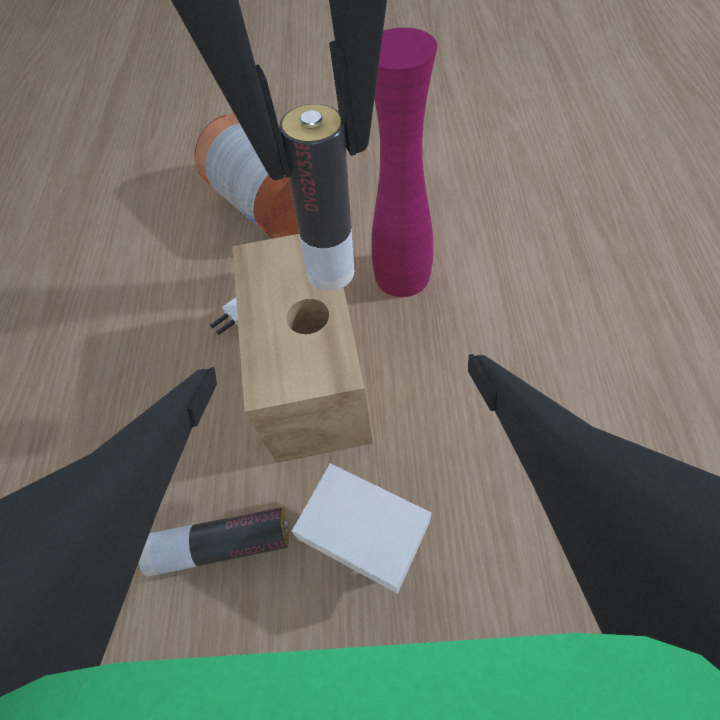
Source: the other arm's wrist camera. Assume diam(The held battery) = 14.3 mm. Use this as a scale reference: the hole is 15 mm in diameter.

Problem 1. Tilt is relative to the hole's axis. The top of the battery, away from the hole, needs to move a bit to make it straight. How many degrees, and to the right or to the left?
2° to the left

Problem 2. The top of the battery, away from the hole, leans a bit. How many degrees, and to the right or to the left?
2° to the right

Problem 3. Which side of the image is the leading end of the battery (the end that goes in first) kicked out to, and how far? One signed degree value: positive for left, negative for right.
2°

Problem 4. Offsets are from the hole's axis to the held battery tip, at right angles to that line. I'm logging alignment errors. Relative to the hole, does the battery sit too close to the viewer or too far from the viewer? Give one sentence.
It sits too close to the viewer.

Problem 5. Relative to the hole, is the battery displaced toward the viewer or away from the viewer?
Toward the viewer

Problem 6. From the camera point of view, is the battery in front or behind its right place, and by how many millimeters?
In front, 6.0 mm

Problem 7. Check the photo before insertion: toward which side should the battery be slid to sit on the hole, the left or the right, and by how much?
The left, 10.4 mm
